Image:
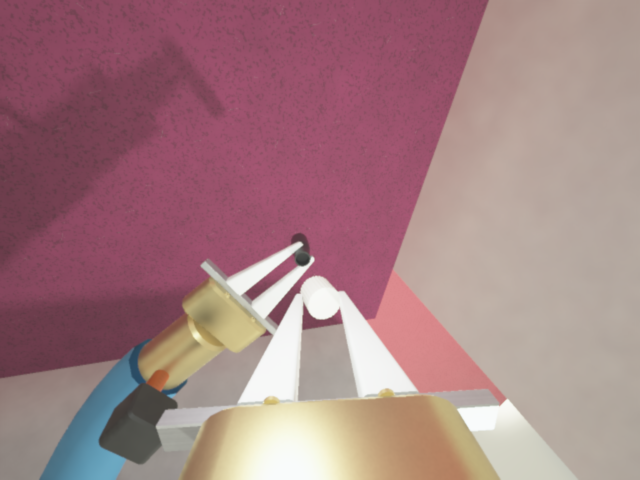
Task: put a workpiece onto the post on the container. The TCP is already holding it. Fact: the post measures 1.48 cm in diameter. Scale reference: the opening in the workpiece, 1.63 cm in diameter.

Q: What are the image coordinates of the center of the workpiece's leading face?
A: (315, 290)

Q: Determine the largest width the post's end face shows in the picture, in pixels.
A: 16

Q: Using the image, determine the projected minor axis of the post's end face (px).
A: 15

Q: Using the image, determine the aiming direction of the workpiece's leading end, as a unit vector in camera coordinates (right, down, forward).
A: [-0.32, -0.23, 0.92]

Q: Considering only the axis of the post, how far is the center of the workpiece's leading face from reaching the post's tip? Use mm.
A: Unclear at this size: probably 50 to 72 mm. A closer look would settle it.

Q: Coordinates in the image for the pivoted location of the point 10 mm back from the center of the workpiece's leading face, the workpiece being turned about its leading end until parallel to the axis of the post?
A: (317, 298)

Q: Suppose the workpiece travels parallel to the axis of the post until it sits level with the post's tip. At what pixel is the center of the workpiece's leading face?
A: (307, 258)
